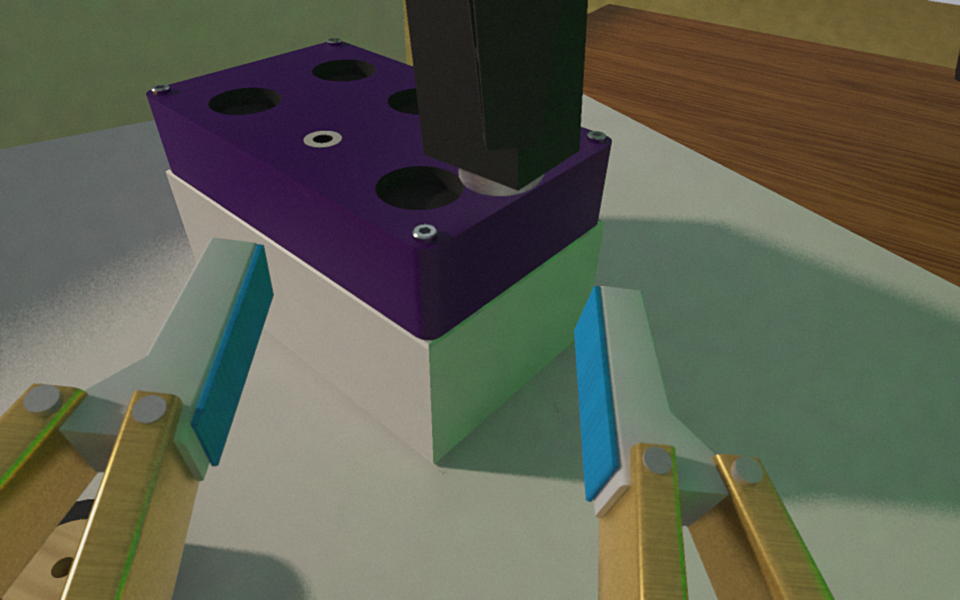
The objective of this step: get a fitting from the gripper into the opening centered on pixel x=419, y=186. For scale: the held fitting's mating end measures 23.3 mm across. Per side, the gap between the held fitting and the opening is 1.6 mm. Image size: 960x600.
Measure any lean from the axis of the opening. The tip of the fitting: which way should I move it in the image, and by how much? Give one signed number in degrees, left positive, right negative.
4.4°
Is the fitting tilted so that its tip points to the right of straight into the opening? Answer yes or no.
yes
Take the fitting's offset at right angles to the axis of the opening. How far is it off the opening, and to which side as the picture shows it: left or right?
23.3 mm to the right
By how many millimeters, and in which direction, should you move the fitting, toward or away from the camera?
13.9 mm away from the camera
